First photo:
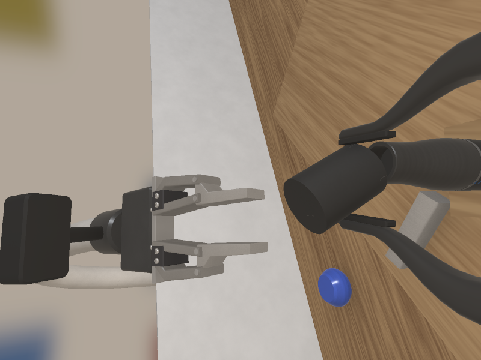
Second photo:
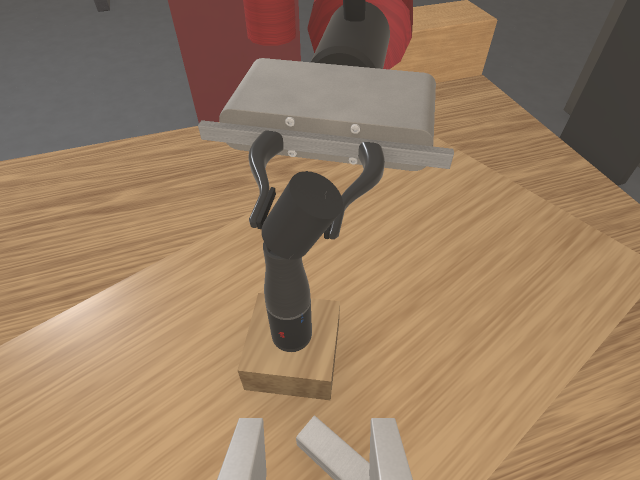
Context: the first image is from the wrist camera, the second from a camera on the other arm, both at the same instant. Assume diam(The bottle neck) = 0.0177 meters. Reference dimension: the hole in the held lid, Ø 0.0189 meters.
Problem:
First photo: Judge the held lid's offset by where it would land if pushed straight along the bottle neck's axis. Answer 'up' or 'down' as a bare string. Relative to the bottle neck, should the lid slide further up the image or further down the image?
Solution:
up
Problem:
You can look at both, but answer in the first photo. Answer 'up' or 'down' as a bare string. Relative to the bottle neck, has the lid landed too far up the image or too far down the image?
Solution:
down
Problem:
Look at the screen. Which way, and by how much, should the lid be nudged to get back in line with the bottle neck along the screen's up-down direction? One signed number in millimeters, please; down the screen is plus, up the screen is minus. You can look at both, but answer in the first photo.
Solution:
-3 mm
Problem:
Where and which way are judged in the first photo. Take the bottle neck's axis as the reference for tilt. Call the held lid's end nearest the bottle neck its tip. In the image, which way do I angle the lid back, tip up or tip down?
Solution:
Tip down
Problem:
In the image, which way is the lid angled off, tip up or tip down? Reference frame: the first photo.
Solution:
Tip up
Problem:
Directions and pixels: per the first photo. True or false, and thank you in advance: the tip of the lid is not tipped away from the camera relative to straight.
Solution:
False
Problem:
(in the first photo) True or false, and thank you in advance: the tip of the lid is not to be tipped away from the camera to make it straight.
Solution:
True
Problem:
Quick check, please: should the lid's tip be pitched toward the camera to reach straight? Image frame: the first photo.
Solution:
Yes
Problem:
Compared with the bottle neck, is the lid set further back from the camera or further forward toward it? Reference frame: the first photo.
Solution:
Further back
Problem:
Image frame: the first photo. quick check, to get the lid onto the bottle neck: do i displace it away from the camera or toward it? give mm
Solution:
toward the camera, 1 mm
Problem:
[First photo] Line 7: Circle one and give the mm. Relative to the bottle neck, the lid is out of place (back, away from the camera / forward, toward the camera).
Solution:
Back, away from the camera, 1 mm
